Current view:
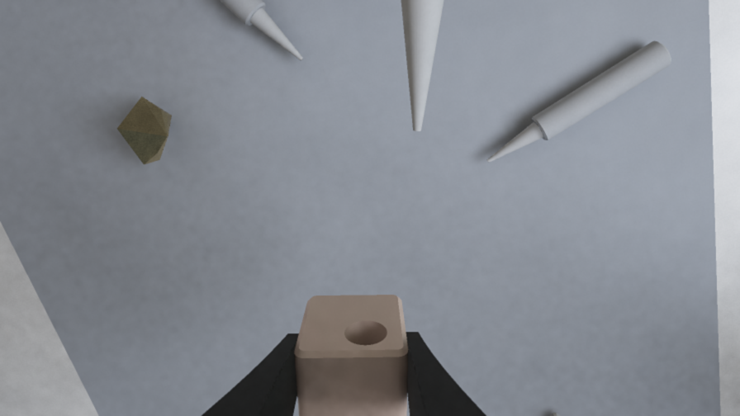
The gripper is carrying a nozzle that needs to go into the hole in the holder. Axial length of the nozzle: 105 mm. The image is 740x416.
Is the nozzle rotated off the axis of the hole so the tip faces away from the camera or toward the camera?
Away

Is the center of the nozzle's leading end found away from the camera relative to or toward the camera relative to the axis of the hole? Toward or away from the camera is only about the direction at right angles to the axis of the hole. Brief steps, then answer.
Tip at (417, 130), hole at (365, 332)
Gap along the axis ≈ 60.3 mm
Pushed straight in, it lands at (412, 338)
Its miss has a component of 6.0 px toward the camera
Scale that way ≈ 1.99 px/mm
Offset = 6.0 / 1.99 = 3.0 mm
Answer: Toward

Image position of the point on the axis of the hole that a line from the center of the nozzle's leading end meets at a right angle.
(363, 128)

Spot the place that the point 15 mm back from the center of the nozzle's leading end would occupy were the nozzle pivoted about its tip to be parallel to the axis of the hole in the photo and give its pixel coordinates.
(418, 66)
